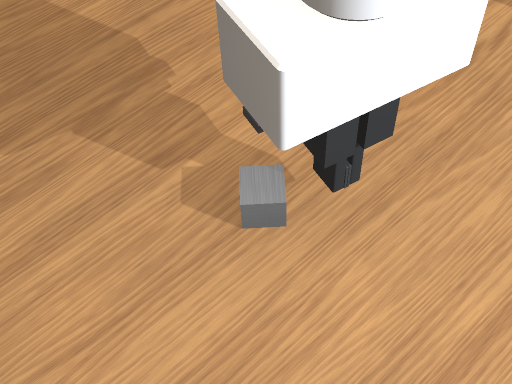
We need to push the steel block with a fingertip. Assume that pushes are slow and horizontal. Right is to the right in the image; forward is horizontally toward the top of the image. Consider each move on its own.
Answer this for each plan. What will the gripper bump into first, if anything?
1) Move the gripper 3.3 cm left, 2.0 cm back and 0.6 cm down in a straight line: The steel block
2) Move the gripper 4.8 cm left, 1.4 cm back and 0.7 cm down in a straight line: The steel block
